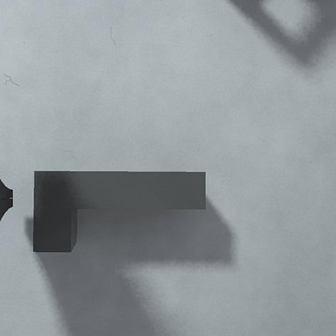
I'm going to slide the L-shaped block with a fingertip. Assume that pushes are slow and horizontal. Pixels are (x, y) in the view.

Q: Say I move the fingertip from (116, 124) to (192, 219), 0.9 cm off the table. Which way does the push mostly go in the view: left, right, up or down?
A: down

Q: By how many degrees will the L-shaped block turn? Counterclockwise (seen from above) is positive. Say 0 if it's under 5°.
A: -28
